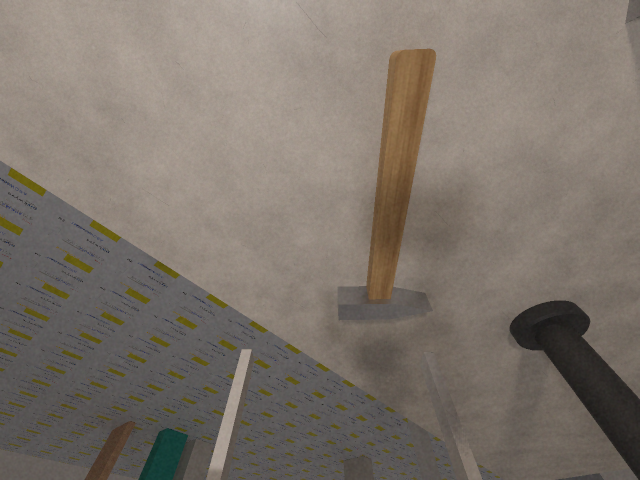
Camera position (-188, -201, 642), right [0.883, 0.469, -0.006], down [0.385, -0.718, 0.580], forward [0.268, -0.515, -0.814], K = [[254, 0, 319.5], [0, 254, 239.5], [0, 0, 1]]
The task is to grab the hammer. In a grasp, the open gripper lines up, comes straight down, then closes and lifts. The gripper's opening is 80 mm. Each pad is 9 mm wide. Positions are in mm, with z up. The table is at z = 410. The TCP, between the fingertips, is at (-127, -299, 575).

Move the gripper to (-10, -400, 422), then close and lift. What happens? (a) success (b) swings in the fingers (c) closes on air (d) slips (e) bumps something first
e
